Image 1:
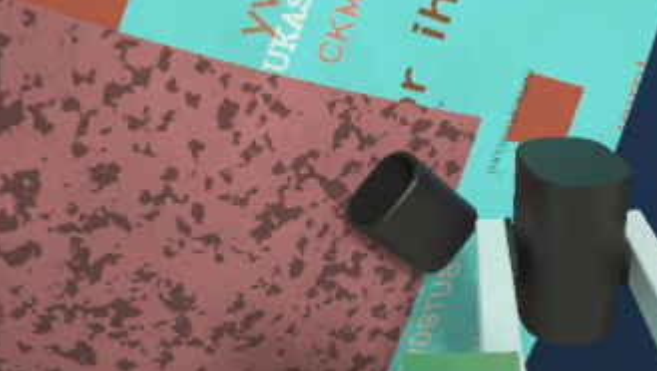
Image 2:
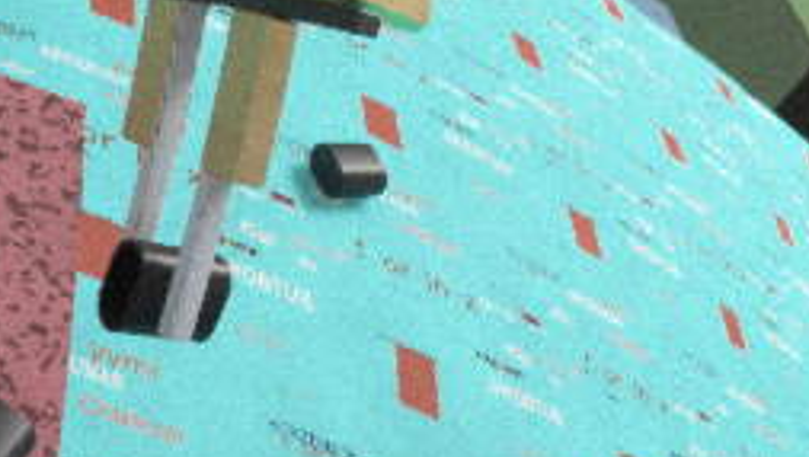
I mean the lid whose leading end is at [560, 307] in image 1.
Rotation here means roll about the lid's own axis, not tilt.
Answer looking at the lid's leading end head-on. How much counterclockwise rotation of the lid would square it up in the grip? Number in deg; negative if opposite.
+10

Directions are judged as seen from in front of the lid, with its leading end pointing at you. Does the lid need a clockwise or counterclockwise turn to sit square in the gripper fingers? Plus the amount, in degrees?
10° counterclockwise

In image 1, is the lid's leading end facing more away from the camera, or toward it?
Away

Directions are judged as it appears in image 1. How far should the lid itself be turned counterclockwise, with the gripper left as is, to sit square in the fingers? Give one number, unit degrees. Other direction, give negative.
-10

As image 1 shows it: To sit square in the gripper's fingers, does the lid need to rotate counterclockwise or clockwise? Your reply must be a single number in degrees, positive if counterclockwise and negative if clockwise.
-10
